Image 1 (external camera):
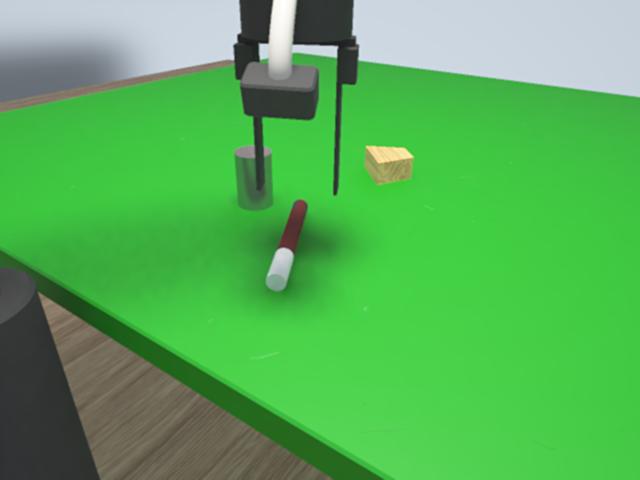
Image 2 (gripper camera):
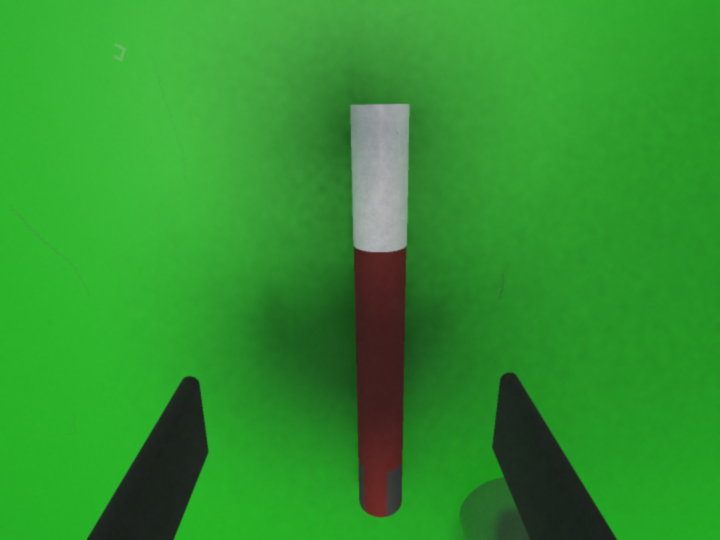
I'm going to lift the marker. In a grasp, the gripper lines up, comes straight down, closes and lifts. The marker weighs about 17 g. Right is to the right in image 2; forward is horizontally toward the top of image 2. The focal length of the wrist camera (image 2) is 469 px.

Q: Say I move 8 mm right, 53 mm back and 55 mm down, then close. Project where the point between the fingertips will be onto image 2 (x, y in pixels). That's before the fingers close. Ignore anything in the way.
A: [374, 439]

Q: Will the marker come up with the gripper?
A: Yes.
